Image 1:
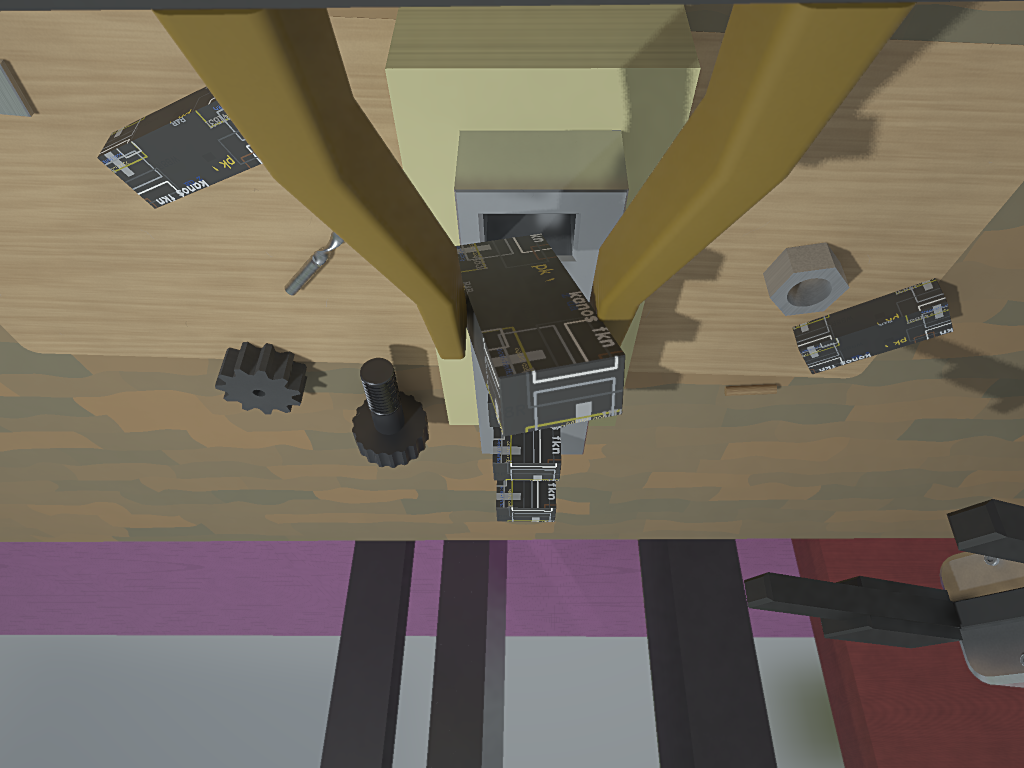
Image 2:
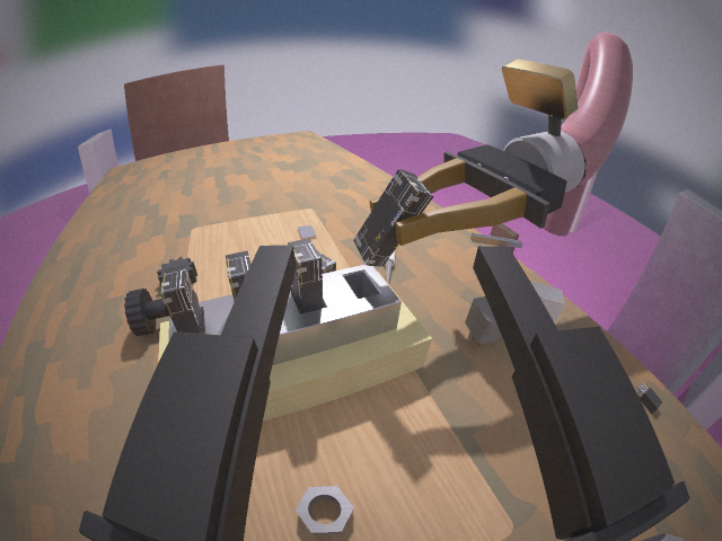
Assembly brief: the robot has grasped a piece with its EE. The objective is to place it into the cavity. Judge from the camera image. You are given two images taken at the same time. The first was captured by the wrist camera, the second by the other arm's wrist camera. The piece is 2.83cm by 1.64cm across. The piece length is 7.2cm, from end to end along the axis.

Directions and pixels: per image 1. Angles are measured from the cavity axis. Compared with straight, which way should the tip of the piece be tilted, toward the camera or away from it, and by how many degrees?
Toward the camera, 21°
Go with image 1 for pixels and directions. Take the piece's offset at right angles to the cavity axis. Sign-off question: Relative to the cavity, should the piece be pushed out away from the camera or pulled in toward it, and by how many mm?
Out away from the camera, 8.5 mm
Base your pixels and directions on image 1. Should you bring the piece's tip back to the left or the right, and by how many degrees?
The right, 13°
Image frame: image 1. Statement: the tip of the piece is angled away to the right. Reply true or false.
false
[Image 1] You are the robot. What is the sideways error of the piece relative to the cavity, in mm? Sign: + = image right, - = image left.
-10.0 mm
